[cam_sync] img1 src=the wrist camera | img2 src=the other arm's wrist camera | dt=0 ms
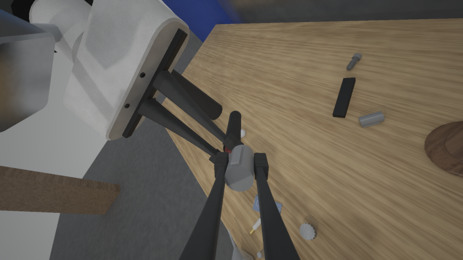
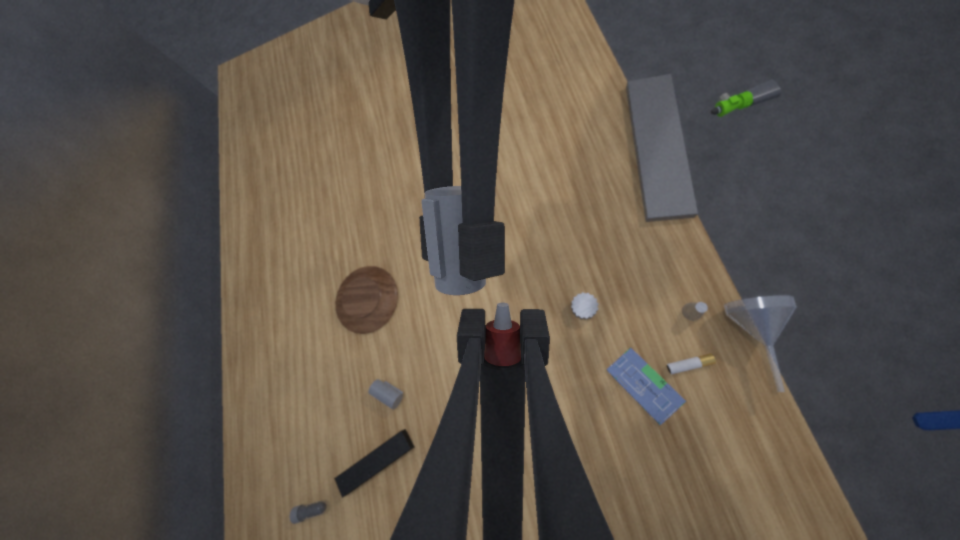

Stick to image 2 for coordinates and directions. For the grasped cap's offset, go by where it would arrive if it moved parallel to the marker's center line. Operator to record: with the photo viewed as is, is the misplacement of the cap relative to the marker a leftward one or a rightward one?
Leftward

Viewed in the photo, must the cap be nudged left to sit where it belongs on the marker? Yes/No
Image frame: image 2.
No

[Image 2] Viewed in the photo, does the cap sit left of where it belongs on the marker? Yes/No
Yes

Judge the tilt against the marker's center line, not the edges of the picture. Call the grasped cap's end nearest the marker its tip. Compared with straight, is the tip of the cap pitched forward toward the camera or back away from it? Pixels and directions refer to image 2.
The tip is pitched back away from the camera.

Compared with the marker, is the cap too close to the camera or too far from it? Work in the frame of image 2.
Too far

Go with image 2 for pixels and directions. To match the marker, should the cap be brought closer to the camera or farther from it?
Closer

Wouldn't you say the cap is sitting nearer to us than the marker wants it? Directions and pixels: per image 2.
No

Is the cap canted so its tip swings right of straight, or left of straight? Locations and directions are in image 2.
Right
